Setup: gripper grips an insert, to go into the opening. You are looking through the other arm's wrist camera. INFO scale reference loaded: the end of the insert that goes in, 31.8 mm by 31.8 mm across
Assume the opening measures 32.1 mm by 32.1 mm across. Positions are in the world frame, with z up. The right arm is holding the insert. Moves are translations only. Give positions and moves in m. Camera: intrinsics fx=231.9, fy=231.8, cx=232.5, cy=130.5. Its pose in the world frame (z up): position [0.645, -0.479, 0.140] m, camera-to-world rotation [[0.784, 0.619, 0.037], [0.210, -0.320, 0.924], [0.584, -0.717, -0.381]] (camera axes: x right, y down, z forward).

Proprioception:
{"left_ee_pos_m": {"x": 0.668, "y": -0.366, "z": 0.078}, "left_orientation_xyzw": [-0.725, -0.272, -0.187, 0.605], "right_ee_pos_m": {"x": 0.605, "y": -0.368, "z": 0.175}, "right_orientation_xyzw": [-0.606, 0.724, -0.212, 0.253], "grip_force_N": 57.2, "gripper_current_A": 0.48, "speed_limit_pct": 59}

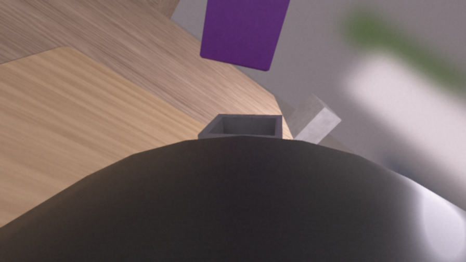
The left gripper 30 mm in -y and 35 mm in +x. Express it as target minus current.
{"x": 0.035, "y": -0.030, "z": 0.000}
